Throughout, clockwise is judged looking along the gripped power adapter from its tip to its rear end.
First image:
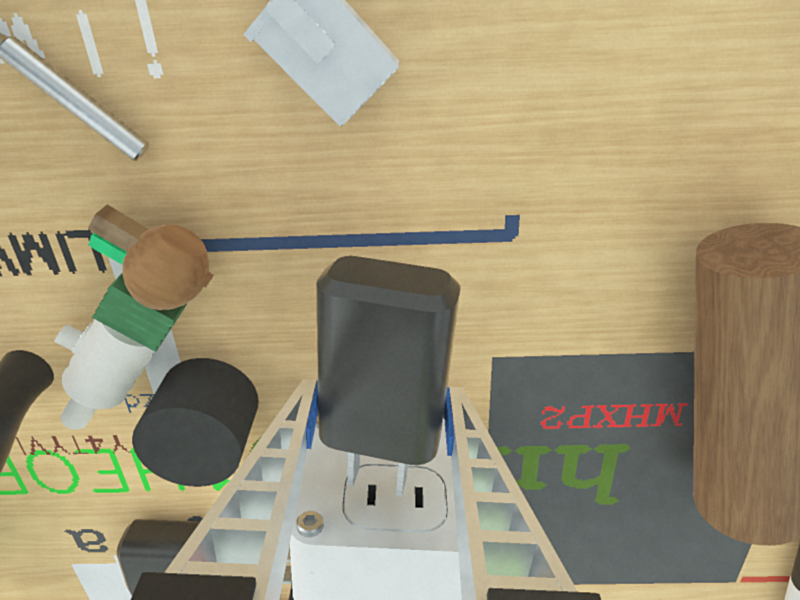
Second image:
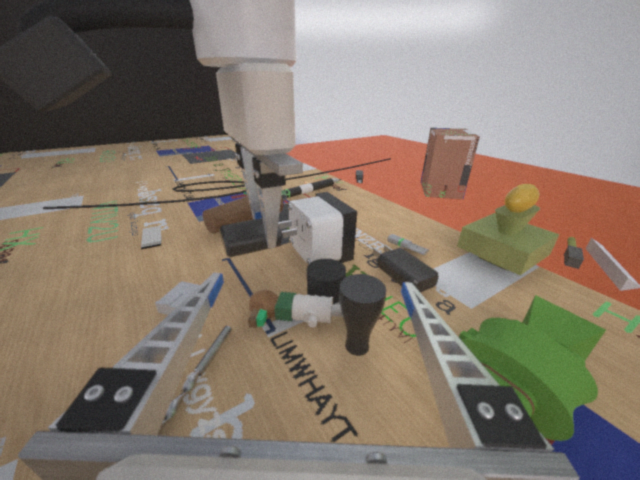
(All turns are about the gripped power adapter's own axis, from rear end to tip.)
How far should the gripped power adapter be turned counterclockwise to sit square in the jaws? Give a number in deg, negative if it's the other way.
-11

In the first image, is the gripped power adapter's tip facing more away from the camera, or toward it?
Away
